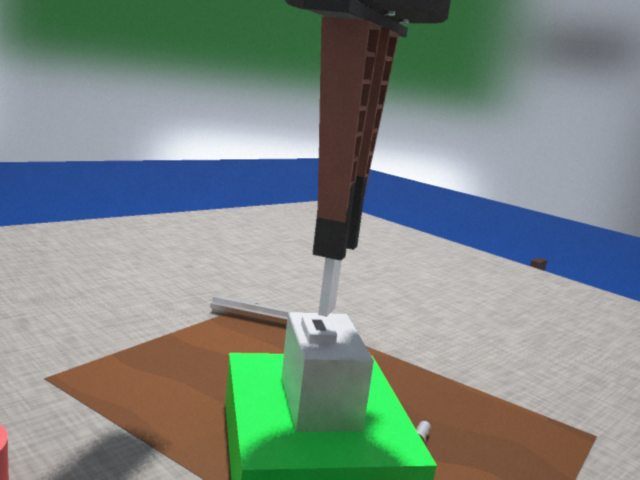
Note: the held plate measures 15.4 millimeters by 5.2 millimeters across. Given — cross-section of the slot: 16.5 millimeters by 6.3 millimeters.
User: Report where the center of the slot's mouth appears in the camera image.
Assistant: (319, 324)
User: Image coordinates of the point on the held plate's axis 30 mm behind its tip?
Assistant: (333, 260)
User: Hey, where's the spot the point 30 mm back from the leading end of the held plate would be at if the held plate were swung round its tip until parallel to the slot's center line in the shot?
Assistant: (333, 261)
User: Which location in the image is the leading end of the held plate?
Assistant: (326, 311)
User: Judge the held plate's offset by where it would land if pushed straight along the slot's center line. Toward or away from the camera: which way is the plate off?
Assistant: Toward the camera
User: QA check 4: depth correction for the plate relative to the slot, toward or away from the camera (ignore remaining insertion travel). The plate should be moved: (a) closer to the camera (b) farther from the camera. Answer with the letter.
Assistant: b
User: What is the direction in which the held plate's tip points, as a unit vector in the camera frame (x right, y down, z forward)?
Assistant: [-0.12, 0.96, 0.25]
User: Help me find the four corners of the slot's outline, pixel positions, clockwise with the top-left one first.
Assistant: (311, 318), (321, 319), (327, 330), (316, 330)
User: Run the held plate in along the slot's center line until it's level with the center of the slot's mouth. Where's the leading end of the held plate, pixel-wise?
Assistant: (324, 333)
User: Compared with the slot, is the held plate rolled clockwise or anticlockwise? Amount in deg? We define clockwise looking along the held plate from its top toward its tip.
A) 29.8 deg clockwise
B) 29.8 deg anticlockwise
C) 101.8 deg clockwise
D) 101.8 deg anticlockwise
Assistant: A
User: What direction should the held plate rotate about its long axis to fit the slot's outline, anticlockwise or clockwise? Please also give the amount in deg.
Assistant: Anticlockwise, 29.8 deg
